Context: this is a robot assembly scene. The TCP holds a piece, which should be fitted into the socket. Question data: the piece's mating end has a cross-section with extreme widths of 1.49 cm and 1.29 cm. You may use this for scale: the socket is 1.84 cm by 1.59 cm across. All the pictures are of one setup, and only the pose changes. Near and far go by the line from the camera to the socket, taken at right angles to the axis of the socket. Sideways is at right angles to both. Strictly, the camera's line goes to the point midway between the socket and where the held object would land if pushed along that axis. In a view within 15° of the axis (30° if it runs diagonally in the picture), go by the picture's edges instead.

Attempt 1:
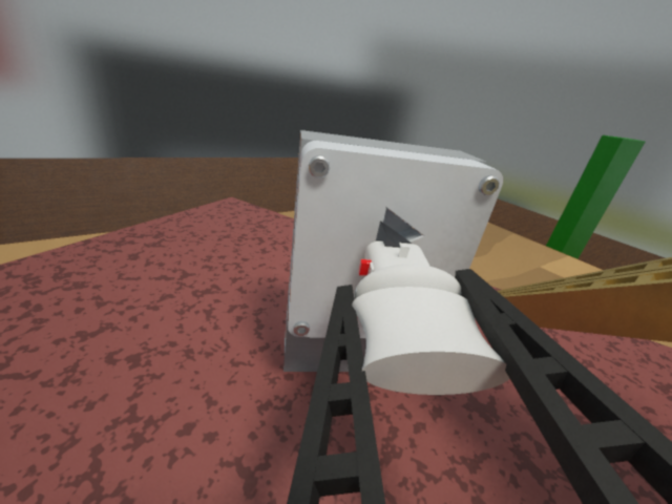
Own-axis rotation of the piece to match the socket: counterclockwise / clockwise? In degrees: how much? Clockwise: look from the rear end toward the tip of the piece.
clockwise, 1 degree

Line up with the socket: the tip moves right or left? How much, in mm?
right, 3.4 mm

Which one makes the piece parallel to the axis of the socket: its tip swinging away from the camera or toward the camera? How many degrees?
away, 1 degree

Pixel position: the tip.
(387, 239)

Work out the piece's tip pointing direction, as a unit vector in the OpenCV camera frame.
[-0.05, -0.54, 0.84]

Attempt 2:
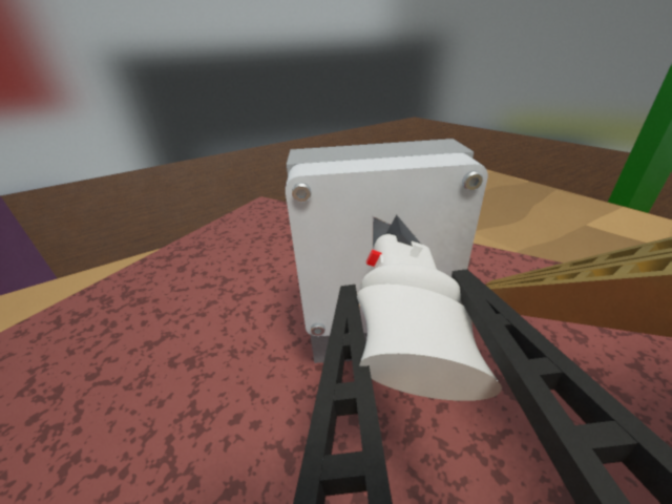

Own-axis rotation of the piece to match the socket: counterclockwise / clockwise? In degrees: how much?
counterclockwise, 22 degrees

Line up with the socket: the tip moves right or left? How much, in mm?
left, 4.1 mm

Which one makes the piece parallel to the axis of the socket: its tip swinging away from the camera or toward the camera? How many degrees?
away, 2 degrees

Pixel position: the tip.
(398, 234)

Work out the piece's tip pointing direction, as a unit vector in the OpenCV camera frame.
[0.03, -0.60, 0.80]
